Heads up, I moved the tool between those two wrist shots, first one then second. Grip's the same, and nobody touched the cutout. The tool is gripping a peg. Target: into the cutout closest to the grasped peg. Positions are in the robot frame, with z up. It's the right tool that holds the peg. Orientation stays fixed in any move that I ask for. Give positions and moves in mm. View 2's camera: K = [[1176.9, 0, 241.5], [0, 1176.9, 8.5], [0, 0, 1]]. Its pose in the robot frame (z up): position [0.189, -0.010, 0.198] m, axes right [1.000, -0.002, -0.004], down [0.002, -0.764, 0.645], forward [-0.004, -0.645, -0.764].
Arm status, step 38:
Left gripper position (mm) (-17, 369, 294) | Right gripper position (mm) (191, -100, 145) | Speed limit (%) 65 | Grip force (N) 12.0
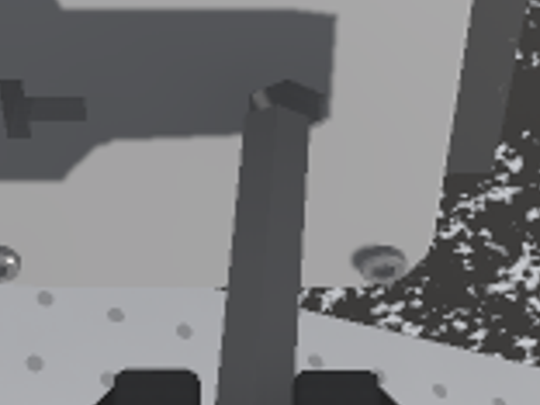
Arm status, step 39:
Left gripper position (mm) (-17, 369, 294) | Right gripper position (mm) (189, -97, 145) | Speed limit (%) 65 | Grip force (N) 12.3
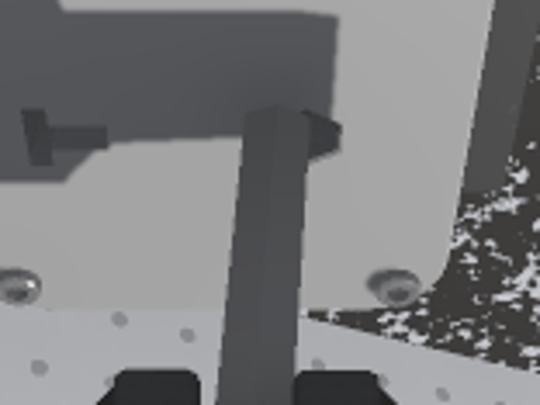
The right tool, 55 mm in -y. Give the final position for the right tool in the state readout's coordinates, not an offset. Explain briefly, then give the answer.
Now at (189, -97, 145)
Move by (0, -55, 0)
x: 189 + 0 = 189
y: -97 - 55 = -152
z: 145 + 0 = 145
=> (189, -152, 145)
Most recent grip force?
12.3 N
